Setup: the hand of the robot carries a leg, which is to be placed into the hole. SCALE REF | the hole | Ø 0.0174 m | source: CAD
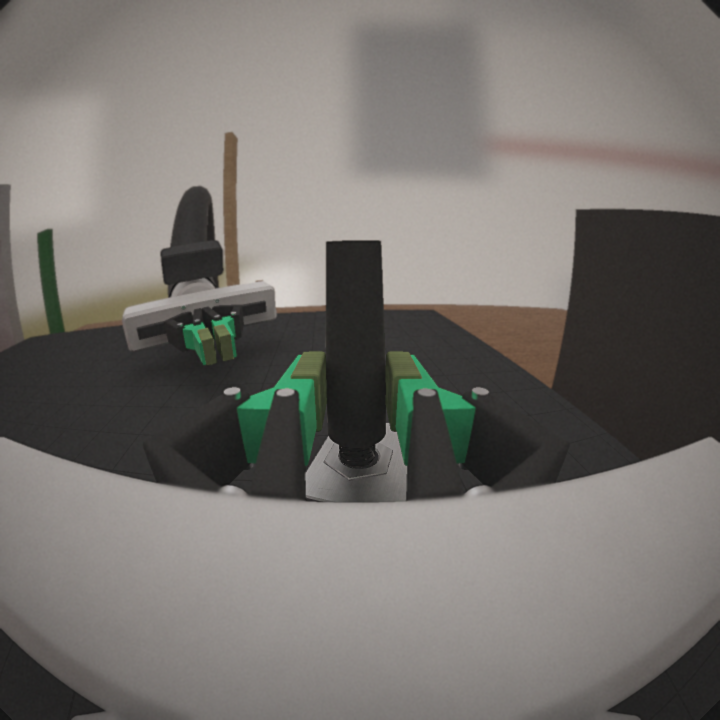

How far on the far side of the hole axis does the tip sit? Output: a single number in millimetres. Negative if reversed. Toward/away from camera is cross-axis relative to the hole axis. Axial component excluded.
-2

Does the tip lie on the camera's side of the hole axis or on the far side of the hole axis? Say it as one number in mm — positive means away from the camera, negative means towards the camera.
-2

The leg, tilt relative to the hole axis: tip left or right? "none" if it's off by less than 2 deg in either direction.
none
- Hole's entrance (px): [359, 455]
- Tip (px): [357, 457]
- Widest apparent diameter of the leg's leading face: 33 px
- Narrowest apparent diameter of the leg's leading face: 20 px
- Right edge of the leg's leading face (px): [373, 456]
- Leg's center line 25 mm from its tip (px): [356, 408]
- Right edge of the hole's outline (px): [378, 455]
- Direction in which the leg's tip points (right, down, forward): [0.02, 0.94, 0.35]

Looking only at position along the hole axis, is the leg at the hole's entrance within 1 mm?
Yes
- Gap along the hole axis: 1 mm
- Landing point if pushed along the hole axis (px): [357, 458]
